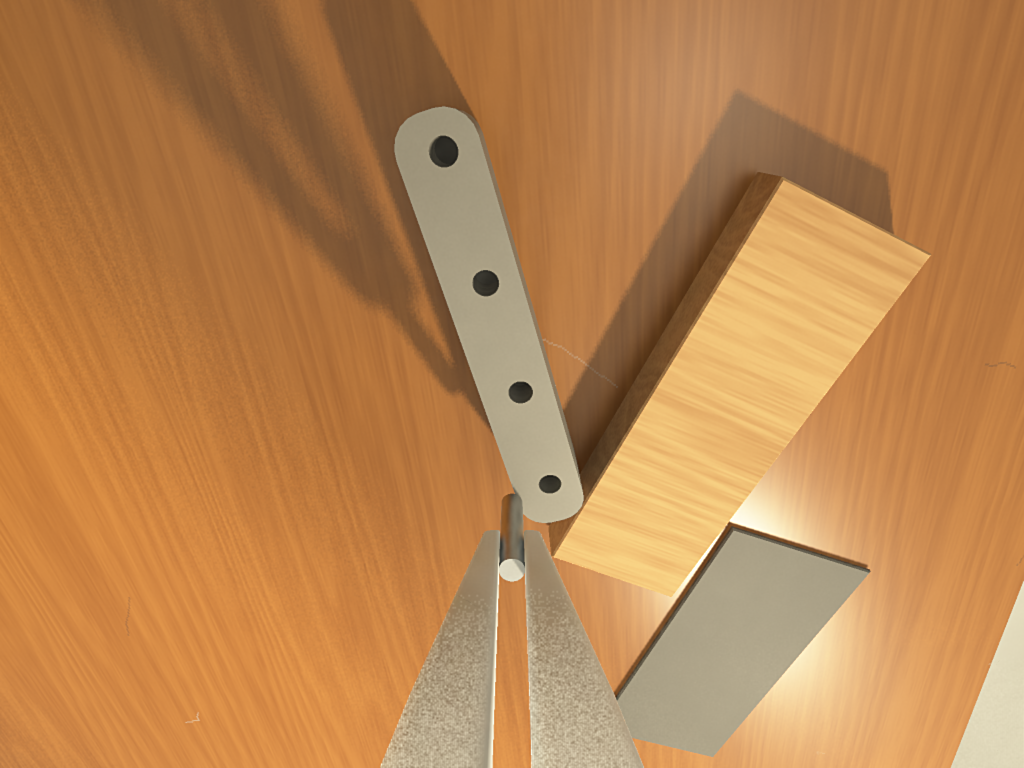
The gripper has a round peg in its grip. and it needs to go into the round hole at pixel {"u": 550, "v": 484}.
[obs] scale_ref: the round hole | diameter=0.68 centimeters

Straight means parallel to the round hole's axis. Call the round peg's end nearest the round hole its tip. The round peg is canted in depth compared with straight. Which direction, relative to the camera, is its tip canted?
Away from the camera

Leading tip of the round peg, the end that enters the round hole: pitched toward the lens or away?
Away

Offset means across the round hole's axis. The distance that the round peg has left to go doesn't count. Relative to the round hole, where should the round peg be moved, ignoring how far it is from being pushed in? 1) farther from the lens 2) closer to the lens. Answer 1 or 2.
2

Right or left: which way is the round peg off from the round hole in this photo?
It's off to the left.
